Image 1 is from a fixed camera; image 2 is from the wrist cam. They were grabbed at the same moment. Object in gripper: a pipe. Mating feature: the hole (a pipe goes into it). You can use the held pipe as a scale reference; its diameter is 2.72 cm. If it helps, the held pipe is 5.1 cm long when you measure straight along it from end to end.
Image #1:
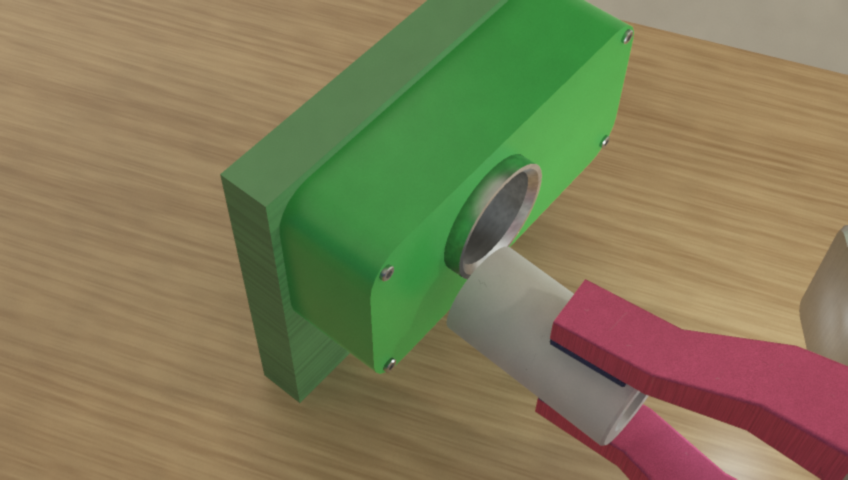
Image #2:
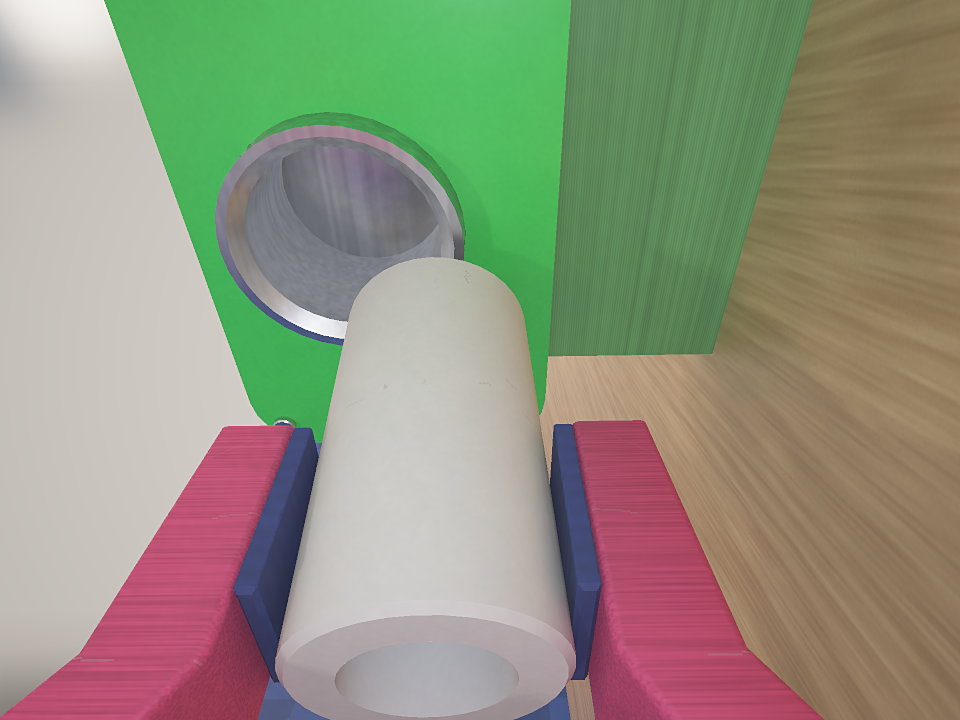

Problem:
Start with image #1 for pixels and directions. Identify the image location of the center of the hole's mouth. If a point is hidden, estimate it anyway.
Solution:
(501, 222)
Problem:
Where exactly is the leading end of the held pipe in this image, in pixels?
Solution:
(479, 288)
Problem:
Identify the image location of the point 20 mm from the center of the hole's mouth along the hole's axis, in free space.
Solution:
(562, 262)
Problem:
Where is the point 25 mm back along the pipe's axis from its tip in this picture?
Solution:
(553, 343)
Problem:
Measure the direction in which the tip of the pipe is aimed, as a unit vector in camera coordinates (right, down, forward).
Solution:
[-0.75, -0.56, 0.34]
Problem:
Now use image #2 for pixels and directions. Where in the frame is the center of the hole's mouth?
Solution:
(341, 250)
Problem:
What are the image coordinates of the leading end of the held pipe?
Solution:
(437, 333)
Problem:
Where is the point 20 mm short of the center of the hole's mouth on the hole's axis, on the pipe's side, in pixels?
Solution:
(311, 331)
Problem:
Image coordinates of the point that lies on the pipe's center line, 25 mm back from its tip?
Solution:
(434, 458)
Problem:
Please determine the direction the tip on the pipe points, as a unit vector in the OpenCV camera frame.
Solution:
[-0.04, -0.65, 0.76]
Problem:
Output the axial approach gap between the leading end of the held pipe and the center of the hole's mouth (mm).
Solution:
3.5
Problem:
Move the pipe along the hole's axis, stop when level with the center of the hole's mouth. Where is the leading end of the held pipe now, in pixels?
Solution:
(438, 320)
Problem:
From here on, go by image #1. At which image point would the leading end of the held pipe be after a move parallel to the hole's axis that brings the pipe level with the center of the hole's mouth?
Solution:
(469, 281)
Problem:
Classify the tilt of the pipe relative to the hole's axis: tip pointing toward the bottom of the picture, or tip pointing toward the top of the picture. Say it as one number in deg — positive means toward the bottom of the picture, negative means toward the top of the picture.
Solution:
-2.3
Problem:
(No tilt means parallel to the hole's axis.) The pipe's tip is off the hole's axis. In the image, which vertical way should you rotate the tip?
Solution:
Down
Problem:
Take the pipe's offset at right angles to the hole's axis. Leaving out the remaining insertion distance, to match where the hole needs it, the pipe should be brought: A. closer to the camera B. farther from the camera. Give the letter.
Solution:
A
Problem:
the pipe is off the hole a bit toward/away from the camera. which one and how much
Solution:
away, 5.2 mm
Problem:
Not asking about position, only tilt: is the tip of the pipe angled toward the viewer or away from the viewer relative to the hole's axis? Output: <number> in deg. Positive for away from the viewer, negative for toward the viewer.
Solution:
-1.3
